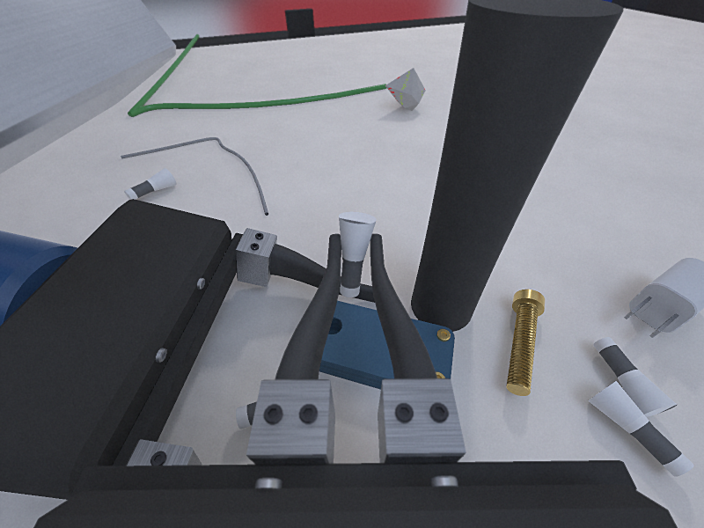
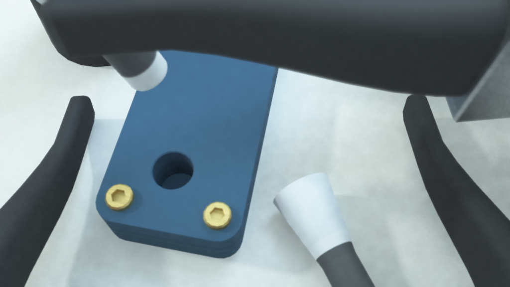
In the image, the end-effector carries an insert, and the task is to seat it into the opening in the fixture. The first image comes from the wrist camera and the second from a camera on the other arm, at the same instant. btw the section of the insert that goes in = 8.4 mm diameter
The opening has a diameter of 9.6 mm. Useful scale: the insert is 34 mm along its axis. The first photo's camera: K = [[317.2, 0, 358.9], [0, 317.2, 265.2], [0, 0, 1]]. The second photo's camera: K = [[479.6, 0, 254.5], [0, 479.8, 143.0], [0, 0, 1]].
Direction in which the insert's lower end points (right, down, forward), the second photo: [0.35, 0.51, 0.79]
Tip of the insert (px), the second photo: (149, 74)
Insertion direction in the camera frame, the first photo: [-0.01, 0.68, 0.73]
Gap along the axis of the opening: 25 mm
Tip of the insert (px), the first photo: (349, 292)
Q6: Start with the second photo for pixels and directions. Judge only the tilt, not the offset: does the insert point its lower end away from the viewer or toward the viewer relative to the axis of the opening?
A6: Toward
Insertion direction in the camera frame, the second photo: [-0.01, 0.48, 0.88]
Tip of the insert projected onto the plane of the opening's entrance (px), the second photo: (168, 137)
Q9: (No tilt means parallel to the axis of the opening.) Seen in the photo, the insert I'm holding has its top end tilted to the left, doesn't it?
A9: Yes
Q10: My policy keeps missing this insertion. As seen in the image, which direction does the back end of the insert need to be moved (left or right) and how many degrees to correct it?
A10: Right, 19 degrees
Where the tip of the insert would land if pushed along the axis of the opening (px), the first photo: (350, 324)
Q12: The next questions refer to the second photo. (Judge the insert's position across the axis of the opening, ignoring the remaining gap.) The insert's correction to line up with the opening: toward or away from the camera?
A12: Toward
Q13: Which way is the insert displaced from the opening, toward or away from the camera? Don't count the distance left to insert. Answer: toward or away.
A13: away
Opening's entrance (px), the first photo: (332, 325)
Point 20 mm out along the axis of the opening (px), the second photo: (158, 126)
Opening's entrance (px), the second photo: (172, 170)
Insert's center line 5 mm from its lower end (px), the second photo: (135, 58)
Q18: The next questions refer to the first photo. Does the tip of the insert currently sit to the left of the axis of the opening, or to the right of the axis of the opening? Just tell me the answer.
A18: Right
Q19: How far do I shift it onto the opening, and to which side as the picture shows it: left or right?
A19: 9 mm to the left
